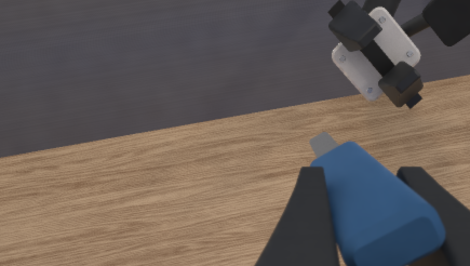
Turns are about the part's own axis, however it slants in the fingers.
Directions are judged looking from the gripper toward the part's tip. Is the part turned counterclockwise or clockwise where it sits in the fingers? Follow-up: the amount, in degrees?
30° counterclockwise
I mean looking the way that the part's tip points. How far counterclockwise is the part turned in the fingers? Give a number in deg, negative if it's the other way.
30
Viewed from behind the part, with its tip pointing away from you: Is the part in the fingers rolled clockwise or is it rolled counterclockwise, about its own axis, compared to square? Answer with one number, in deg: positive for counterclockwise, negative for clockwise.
30
